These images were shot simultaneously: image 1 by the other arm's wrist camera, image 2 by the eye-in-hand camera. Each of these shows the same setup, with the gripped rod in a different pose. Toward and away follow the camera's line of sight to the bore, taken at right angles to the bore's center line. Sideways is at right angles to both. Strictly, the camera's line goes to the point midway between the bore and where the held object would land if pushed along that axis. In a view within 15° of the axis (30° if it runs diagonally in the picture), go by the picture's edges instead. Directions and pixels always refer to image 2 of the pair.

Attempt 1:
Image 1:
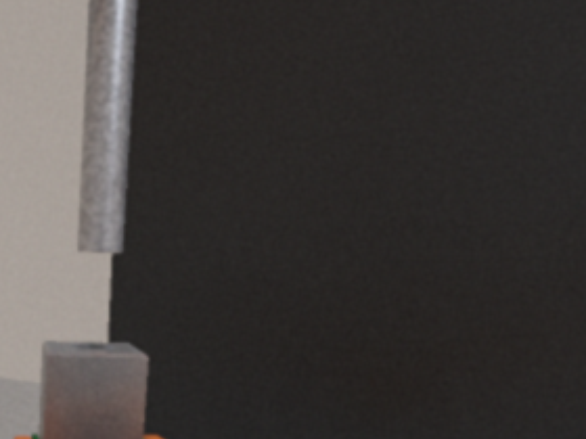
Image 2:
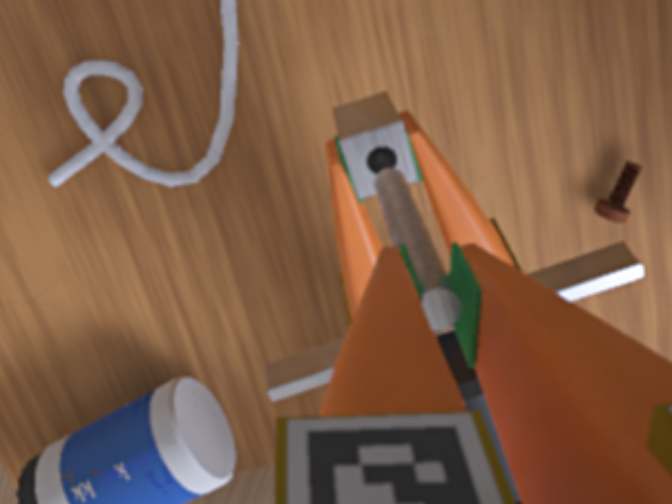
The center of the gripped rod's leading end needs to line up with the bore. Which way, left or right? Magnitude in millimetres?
0.0 mm

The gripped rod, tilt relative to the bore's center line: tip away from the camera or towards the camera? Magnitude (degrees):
0°

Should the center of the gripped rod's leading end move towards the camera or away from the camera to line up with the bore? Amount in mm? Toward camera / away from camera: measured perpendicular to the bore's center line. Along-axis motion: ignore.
0.0 mm

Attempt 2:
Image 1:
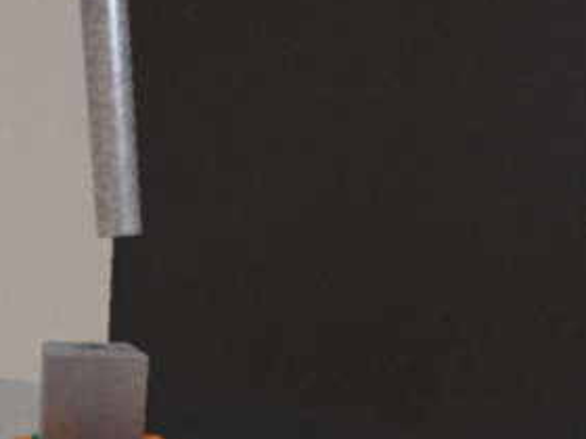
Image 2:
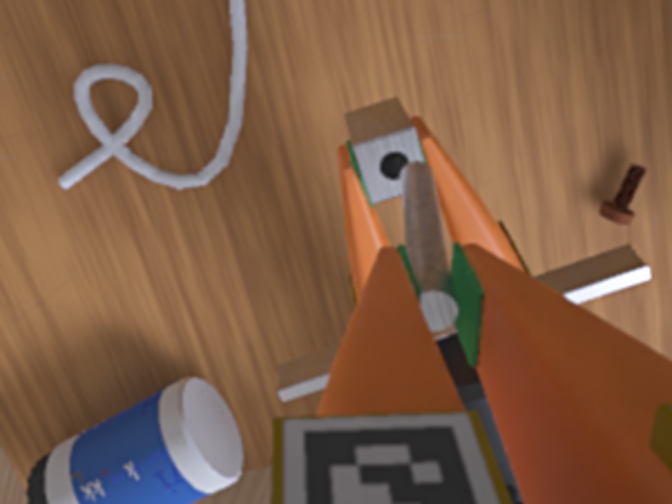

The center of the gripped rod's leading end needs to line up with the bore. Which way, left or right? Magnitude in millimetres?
4.0 mm left

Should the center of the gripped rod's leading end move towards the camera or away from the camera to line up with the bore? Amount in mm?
2.7 mm away

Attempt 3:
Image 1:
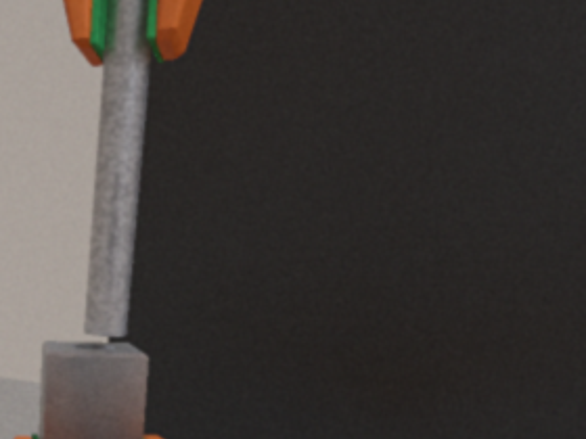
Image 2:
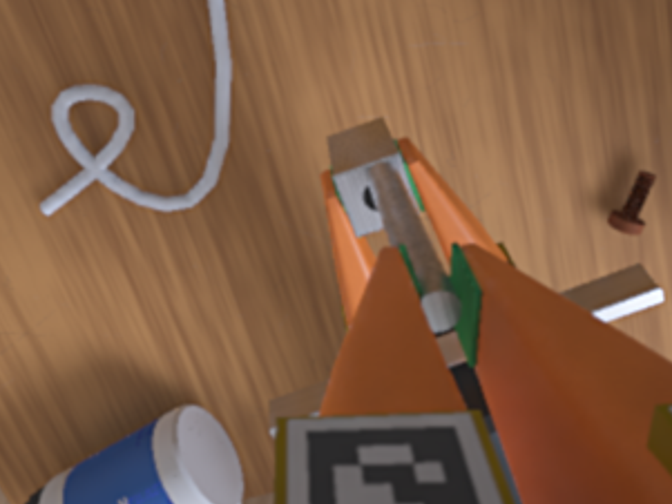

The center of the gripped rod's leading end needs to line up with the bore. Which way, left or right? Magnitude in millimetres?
2.3 mm left

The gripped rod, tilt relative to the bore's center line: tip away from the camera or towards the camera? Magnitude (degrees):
3° towards

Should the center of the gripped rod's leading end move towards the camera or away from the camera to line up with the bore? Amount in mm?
5.1 mm away

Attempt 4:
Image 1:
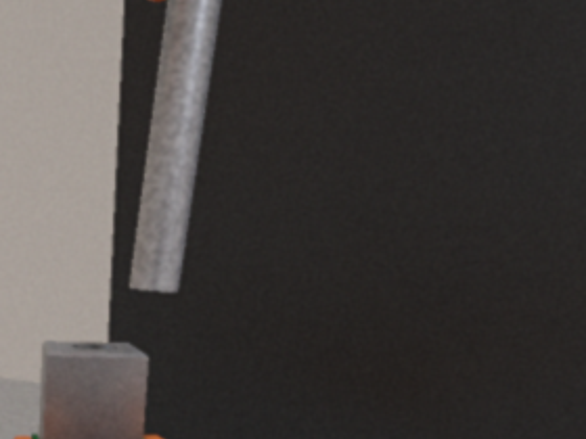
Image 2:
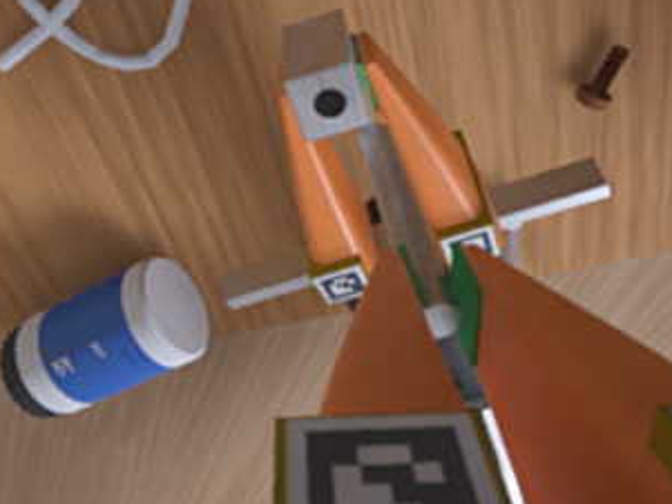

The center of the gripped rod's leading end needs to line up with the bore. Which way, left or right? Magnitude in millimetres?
9.1 mm left

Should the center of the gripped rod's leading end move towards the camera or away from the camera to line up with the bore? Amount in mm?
4.9 mm towards

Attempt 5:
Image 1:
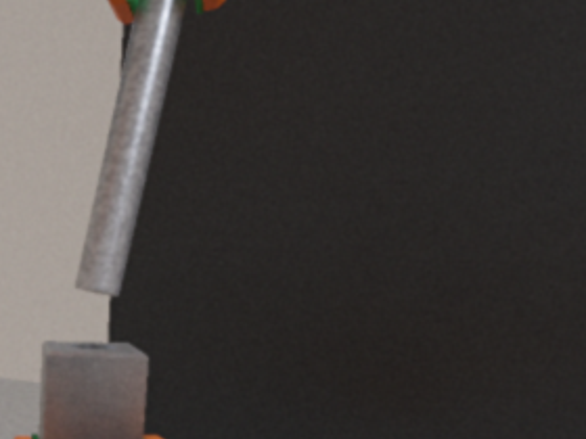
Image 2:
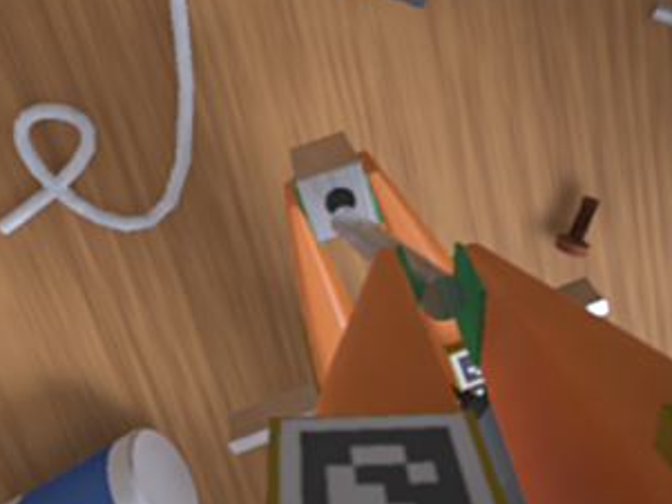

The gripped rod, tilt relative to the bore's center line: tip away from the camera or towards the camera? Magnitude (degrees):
5° away

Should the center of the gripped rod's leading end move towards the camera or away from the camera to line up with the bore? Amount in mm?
1.6 mm towards

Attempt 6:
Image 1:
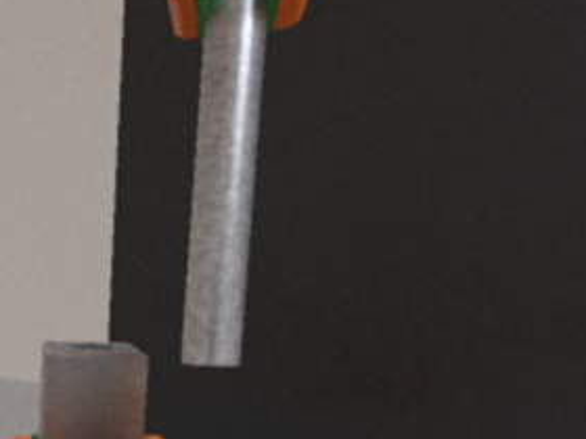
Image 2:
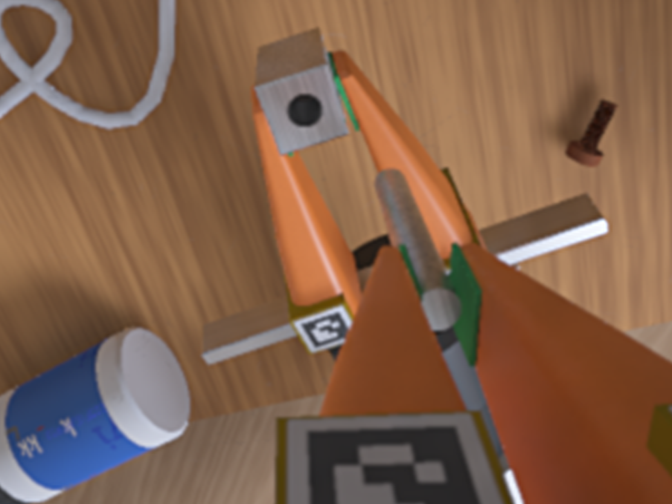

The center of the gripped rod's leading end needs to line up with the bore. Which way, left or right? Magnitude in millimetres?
15.3 mm left

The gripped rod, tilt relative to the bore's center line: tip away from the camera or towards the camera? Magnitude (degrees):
6° away

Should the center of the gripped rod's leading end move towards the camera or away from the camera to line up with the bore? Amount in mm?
22.2 mm towards
